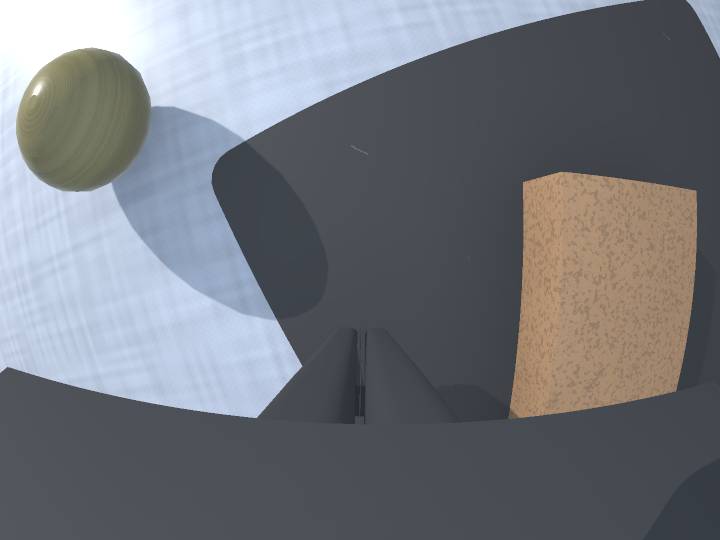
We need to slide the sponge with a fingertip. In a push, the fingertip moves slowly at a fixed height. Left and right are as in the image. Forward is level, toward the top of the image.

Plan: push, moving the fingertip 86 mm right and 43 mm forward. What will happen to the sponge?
It slides, and turns clockwise by about 30° (seen from above).

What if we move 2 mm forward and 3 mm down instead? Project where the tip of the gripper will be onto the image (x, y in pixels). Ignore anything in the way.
(361, 331)

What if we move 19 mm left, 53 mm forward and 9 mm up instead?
(288, 150)
